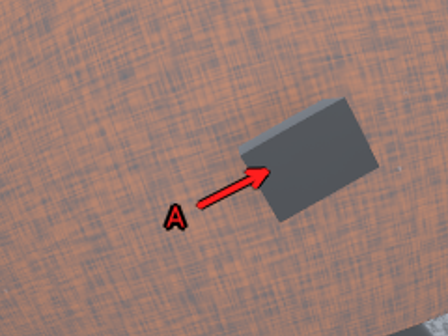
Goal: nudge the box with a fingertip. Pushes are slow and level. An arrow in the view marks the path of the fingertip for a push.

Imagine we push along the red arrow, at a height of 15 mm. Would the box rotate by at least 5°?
No.
